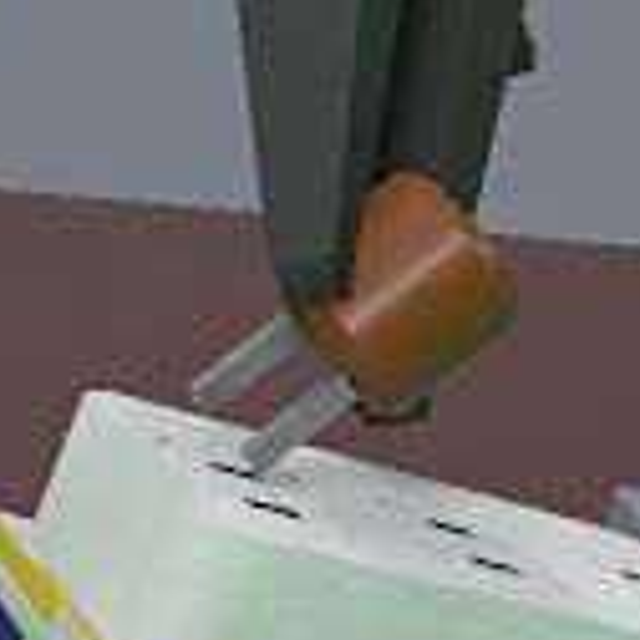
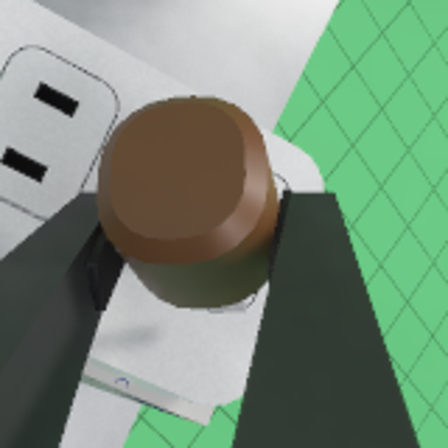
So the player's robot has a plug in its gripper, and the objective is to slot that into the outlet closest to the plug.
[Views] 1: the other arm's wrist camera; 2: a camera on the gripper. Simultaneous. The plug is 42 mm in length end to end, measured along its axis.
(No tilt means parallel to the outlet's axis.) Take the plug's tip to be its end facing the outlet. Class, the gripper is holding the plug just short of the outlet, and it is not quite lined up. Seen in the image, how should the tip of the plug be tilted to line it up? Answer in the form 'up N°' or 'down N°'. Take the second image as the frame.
up 23°
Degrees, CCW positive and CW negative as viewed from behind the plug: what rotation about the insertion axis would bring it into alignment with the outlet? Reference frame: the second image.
-23°
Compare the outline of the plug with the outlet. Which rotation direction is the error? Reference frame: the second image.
Counterclockwise
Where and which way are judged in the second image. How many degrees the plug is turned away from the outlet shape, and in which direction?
23° counterclockwise
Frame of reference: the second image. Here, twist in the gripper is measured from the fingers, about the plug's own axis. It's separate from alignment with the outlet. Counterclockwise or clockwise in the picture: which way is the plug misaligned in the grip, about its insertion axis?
counterclockwise
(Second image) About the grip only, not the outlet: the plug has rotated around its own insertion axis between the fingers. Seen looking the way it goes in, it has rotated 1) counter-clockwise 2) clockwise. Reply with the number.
1
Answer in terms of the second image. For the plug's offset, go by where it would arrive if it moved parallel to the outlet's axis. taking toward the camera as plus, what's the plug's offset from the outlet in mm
+3 mm
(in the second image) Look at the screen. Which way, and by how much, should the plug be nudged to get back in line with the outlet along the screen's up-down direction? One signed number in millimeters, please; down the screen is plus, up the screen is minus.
-8 mm
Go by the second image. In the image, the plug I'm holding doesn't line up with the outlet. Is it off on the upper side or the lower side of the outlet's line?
lower
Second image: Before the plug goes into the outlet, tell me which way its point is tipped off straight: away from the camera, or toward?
Away
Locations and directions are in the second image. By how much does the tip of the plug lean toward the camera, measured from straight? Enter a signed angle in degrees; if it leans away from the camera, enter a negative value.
-24°
